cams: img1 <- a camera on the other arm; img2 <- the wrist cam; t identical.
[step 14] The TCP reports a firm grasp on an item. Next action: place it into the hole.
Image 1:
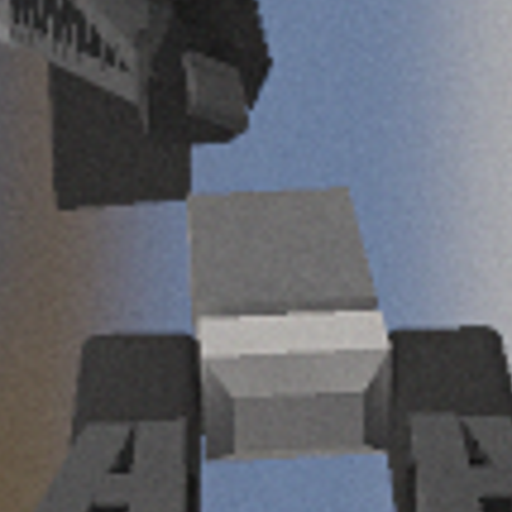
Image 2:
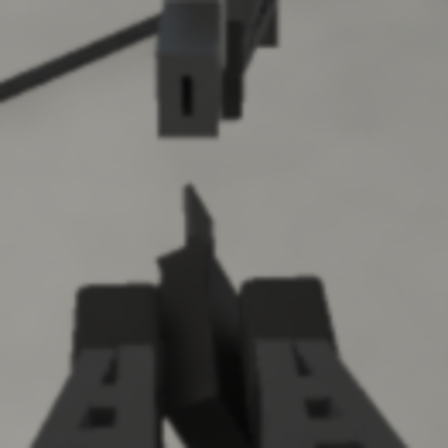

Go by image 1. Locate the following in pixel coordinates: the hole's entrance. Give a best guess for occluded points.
[268, 237]
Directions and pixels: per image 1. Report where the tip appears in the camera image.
[220, 118]
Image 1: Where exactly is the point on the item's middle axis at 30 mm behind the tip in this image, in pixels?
[205, 17]
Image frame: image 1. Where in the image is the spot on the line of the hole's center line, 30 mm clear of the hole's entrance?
[240, 74]
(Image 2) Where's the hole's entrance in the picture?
[187, 96]
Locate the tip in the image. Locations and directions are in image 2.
[197, 202]
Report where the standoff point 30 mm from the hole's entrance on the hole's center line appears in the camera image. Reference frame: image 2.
[171, 235]
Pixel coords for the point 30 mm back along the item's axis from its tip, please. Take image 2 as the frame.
[212, 395]
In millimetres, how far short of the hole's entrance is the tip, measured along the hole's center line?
27 mm
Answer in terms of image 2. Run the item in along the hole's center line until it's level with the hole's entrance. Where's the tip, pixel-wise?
[208, 81]
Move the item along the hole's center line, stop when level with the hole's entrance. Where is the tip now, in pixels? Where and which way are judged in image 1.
[241, 271]
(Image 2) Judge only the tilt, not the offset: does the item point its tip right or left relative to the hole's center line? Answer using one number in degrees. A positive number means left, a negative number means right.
5
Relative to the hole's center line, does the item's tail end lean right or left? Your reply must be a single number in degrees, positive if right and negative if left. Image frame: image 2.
5
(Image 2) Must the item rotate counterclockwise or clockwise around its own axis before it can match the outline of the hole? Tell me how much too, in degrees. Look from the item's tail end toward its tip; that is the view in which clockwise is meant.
clockwise, 25 degrees
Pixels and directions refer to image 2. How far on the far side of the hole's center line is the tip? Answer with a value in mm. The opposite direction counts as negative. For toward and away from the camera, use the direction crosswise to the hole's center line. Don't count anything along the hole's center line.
-2
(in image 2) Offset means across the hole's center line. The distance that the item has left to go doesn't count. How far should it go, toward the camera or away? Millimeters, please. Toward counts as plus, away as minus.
-2 mm
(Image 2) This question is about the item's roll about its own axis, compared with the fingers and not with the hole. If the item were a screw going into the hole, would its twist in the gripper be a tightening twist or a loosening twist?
It would be a loosening twist of 25 degrees.
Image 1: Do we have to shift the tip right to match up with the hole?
yes
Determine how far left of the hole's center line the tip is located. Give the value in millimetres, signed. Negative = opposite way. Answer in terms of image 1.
2
